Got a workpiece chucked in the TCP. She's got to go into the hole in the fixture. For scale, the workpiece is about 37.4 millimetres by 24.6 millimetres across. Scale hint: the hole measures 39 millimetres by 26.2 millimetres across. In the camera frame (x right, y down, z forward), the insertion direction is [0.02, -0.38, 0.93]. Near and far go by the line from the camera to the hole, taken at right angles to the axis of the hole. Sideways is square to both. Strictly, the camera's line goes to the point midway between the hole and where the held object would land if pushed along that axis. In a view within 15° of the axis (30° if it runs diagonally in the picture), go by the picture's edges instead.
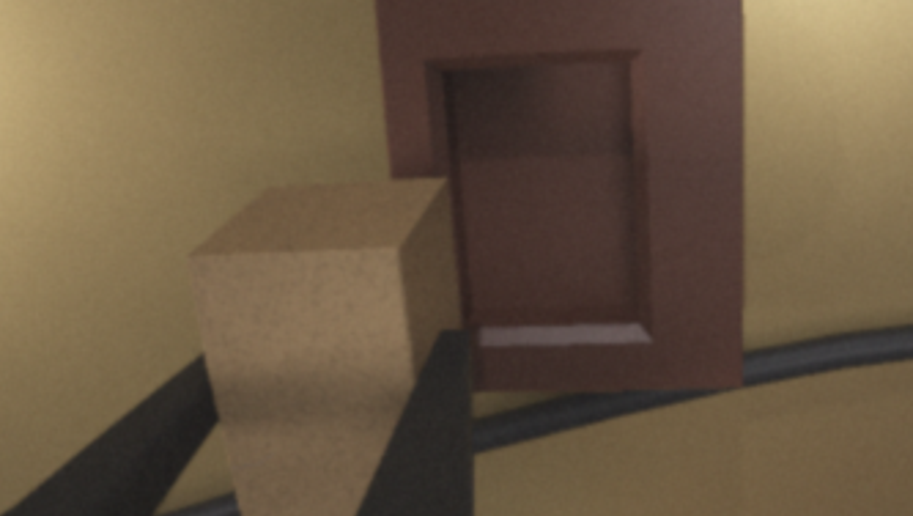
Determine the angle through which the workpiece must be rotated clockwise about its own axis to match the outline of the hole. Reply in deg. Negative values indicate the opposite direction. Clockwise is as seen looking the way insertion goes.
0
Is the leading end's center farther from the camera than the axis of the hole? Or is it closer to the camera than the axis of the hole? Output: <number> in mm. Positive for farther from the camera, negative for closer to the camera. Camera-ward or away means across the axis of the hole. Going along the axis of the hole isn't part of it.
+21
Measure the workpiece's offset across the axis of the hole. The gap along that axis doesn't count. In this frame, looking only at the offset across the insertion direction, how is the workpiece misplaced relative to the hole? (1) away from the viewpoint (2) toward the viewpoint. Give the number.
1
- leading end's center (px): x=373, y=313
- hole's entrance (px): x=541, y=204
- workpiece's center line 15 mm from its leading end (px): x=344, y=359
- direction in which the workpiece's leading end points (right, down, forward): [0.02, -0.38, 0.93]
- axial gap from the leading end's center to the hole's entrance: 11 mm
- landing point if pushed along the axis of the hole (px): x=391, y=284
